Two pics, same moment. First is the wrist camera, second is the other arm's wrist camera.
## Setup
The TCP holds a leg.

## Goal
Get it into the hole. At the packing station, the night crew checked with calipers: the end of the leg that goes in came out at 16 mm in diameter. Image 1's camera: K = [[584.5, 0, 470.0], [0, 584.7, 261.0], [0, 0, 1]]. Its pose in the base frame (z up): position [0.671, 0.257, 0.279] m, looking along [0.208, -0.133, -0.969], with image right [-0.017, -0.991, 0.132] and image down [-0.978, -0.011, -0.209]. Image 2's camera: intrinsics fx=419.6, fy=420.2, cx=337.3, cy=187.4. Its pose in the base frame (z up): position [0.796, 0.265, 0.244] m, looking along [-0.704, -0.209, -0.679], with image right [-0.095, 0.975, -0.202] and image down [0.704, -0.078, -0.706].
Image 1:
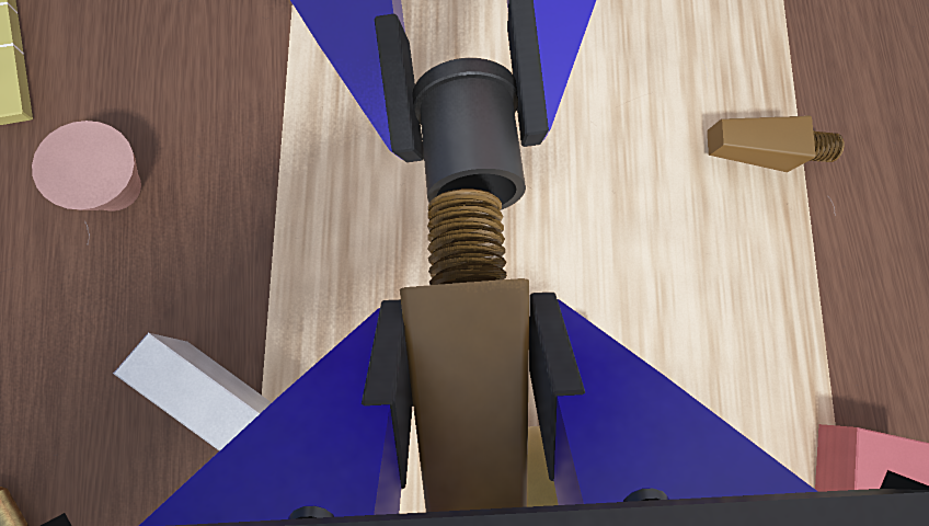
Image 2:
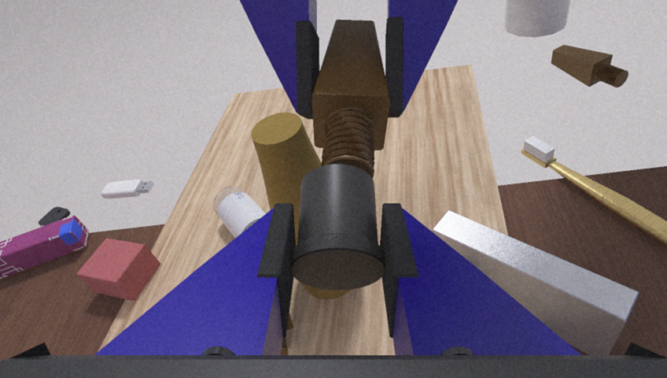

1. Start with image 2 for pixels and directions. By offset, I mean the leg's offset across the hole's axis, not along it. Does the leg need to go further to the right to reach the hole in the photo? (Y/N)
N
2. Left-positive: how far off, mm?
-2.8 mm
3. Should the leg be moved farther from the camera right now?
Yes
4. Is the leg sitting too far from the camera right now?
No
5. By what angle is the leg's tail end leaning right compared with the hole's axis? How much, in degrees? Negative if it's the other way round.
3
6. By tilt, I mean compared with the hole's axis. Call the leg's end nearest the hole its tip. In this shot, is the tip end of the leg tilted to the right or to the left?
It's tilted to the left.
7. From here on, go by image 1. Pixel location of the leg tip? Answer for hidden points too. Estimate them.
(464, 205)
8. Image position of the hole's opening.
(476, 194)
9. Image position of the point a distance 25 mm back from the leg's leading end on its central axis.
(470, 320)
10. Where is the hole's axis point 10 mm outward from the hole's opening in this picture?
(481, 236)
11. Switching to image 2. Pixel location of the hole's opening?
(337, 187)
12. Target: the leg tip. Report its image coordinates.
(347, 175)
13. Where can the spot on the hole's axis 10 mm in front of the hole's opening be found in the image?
(337, 160)
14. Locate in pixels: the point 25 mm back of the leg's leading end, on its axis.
(350, 115)
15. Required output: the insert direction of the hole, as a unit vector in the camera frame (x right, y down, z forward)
[0.00, 0.81, -0.59]
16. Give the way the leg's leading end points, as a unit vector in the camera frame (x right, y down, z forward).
[-0.05, 0.80, -0.60]
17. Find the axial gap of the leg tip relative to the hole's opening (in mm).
3.1
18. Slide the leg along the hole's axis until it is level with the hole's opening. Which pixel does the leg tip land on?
(347, 183)
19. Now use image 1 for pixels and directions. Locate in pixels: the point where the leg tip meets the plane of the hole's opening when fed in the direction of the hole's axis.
(463, 192)
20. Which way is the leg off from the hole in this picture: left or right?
left
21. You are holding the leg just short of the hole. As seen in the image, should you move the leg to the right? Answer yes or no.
Yes
